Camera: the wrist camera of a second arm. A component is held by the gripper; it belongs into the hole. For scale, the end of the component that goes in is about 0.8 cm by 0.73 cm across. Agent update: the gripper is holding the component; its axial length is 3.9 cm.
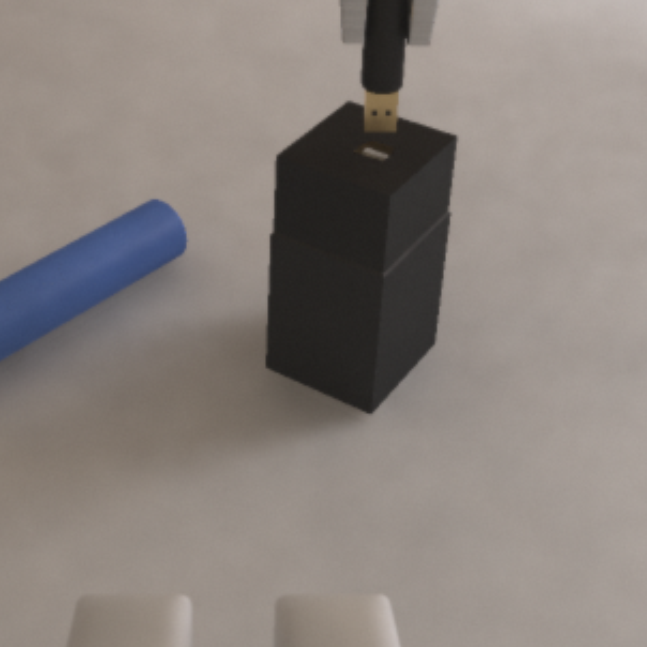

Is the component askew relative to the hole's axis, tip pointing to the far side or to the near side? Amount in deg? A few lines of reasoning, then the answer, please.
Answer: If it were straight, the component would be seen about 61° from end-on
It's seen about 59° from end-on
Its top leans 61 - 59 = 2° to the near side, so its tip points to the far side
Answer: far side, 2 degrees
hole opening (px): (375, 150)
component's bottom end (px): (379, 124)
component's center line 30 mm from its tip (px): (385, 19)
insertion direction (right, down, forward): [-0.02, 0.85, 0.53]
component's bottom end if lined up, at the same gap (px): (377, 126)
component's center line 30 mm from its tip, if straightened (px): (388, 17)
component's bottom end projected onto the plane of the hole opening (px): (377, 148)
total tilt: 3 degrees
